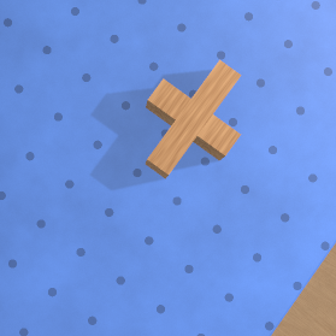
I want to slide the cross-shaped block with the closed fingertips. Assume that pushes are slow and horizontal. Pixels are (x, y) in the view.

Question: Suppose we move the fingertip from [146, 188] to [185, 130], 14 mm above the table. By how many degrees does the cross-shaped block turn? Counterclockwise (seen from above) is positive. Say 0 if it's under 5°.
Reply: 0
